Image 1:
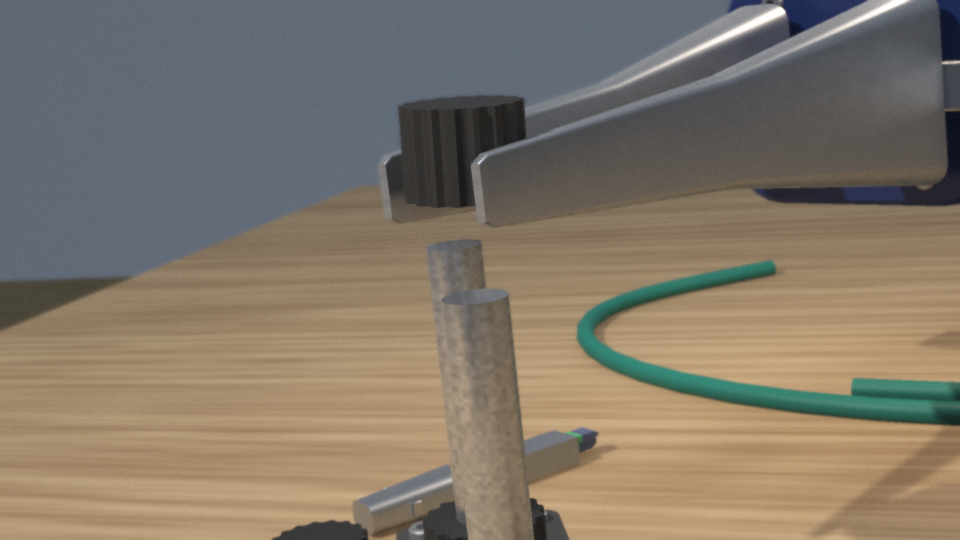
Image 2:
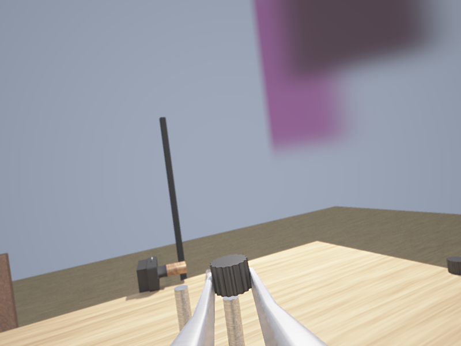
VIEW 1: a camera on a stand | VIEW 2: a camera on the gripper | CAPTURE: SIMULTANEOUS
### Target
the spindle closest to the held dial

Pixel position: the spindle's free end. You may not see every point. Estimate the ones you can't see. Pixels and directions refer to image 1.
(453, 245)
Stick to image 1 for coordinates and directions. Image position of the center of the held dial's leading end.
(467, 196)
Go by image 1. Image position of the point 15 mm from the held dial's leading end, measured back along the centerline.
(461, 102)
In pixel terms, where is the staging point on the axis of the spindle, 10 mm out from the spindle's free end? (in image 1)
(446, 181)
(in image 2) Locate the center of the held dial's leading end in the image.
(233, 288)
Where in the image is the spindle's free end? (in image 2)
(230, 297)
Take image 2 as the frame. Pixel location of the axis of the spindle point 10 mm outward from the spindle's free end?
(228, 278)
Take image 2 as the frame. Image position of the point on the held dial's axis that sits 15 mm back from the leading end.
(228, 260)
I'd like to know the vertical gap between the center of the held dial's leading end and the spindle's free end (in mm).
7 mm
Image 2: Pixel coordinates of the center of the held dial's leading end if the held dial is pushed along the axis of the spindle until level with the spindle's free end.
(235, 301)
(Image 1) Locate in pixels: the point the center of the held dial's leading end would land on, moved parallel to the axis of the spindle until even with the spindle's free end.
(471, 236)
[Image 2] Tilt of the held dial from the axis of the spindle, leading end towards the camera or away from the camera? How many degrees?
Away, 1 deg
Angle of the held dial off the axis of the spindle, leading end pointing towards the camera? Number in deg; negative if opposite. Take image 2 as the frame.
-1
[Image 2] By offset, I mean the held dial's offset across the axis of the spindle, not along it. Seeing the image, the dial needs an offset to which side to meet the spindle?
The left
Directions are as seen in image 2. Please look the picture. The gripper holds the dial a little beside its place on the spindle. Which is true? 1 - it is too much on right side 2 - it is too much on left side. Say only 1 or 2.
1
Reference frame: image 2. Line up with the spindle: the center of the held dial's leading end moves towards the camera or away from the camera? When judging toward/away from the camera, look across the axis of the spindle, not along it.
Away
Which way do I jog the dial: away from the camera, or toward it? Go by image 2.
away
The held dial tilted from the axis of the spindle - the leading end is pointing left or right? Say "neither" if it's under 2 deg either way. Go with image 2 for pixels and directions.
Right
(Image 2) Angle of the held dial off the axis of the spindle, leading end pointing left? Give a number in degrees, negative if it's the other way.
-3
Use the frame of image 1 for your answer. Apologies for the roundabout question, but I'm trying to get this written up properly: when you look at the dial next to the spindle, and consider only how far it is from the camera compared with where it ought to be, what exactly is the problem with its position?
It's too far from the camera
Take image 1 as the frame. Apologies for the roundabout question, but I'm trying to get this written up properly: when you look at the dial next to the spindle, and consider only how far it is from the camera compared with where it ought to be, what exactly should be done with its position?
Move it closer to the camera
